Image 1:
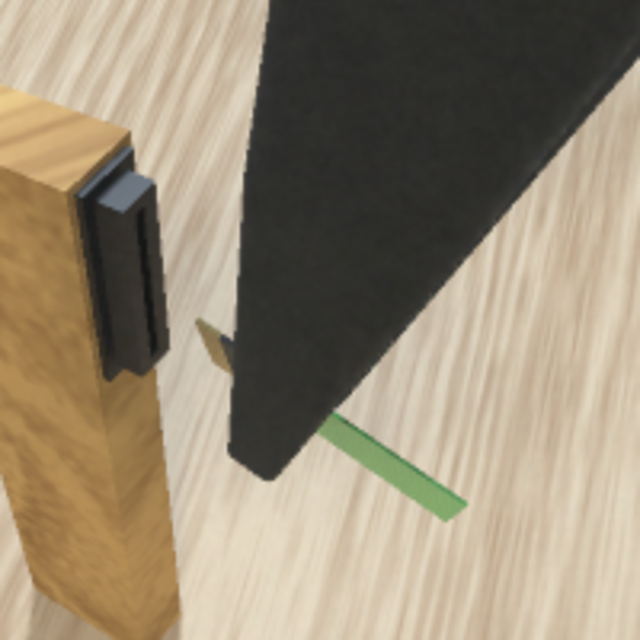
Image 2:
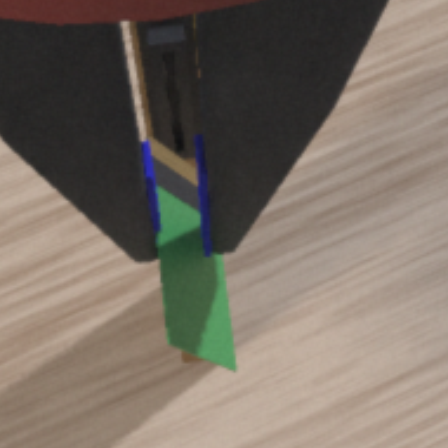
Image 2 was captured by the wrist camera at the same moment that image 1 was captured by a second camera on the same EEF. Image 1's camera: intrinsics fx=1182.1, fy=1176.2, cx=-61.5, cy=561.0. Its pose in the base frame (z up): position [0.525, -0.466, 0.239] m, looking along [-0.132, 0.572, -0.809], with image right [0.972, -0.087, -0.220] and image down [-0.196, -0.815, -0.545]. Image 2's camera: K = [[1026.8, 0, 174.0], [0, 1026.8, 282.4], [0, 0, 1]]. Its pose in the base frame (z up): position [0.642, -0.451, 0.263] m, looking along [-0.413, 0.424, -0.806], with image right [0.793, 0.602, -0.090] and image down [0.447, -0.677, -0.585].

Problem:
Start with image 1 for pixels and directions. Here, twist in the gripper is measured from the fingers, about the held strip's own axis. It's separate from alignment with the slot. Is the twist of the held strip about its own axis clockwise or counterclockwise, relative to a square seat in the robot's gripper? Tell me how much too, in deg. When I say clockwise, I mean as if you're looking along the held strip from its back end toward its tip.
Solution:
Counterclockwise, 27 degrees

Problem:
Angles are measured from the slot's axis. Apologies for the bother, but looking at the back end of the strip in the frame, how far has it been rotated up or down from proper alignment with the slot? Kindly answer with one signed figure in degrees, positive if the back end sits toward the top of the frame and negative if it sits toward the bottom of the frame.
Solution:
-10°

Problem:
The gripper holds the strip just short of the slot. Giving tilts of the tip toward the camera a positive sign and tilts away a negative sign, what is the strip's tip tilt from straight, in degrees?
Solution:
+13°

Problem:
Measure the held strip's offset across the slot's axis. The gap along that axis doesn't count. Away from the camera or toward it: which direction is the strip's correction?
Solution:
Toward the camera.

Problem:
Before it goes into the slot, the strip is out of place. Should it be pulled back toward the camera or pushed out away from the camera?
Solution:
Pulled back

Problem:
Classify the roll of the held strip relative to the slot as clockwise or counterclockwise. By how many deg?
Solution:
Counterclockwise, 26 degrees

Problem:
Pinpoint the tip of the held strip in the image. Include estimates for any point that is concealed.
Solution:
(206, 341)

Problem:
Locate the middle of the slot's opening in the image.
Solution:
(148, 286)

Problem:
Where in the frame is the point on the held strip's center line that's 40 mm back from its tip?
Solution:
(444, 505)

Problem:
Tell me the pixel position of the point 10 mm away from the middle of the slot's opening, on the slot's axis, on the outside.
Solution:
(206, 311)

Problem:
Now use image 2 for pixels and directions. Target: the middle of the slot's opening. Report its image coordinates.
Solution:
(174, 105)

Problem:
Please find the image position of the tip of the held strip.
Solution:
(181, 160)

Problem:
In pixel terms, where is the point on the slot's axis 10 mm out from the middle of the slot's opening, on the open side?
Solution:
(178, 140)

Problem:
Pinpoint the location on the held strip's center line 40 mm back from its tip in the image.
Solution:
(203, 348)

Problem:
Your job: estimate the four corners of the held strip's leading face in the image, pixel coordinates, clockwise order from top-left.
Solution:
(145, 137), (149, 136), (213, 181), (209, 183)

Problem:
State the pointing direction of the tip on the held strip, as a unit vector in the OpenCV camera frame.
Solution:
[-0.10, -0.93, 0.35]

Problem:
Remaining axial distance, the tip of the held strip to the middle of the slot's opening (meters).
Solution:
0.010 m

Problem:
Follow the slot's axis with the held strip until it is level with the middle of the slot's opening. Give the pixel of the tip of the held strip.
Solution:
(177, 126)

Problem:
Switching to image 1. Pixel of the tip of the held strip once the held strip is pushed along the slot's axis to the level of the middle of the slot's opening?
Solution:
(151, 316)
